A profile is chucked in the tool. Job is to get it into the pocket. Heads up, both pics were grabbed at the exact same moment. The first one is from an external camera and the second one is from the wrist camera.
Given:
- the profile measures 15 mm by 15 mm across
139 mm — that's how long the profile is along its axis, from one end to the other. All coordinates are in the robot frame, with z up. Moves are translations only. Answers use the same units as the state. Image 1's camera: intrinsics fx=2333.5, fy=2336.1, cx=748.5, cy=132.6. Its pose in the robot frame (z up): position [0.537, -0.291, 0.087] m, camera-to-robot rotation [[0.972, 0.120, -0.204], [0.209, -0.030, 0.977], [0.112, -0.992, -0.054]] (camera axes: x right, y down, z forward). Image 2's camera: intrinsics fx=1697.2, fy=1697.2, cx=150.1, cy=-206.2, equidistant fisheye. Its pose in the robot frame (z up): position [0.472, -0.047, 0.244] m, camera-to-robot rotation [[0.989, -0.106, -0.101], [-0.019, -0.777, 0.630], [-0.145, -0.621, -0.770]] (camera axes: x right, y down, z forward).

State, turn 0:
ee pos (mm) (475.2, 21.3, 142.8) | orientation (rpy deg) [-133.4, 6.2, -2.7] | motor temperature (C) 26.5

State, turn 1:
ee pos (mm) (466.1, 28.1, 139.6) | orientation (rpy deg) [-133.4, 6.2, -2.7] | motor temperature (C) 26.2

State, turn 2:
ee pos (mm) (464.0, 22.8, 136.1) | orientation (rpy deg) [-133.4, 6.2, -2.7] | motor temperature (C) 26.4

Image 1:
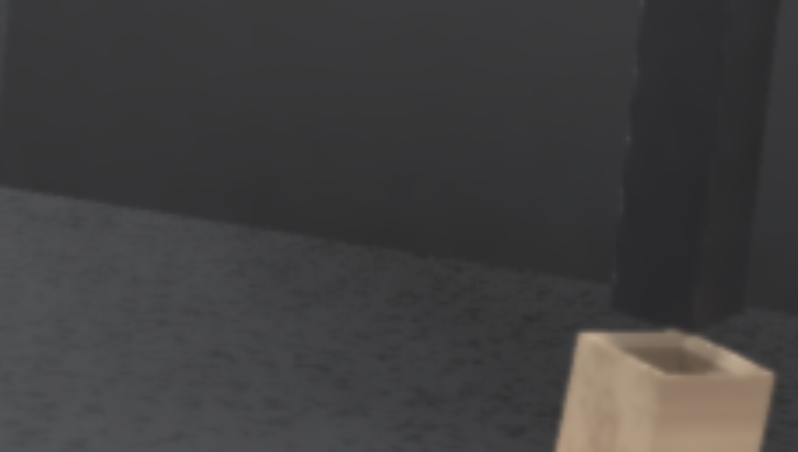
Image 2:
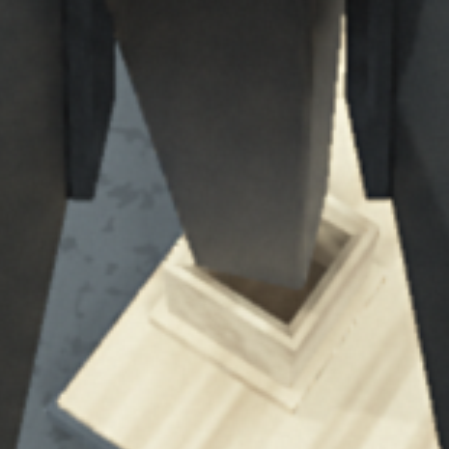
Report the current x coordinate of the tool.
464.0
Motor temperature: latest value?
26.4 C
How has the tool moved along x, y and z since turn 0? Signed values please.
(-11.2, 1.5, -6.7)
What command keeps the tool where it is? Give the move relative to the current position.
(0.0, 0.0, 0.0)
